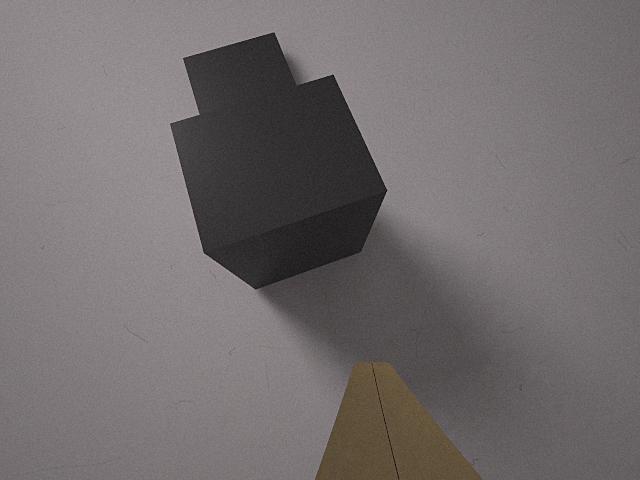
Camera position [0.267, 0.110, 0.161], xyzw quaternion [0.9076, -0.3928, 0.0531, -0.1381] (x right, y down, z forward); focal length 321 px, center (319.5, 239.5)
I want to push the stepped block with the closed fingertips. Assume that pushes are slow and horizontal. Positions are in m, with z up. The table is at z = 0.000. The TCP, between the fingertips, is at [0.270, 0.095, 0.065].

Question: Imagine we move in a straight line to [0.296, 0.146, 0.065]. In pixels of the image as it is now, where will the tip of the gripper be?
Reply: [303, 193]

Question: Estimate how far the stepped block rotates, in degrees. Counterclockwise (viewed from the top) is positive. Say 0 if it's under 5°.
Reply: 0

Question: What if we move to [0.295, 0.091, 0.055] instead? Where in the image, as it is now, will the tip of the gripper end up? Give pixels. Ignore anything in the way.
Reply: [425, 314]

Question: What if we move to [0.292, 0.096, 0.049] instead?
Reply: [403, 313]

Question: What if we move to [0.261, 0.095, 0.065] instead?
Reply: [348, 392]

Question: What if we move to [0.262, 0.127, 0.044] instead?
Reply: [280, 315]
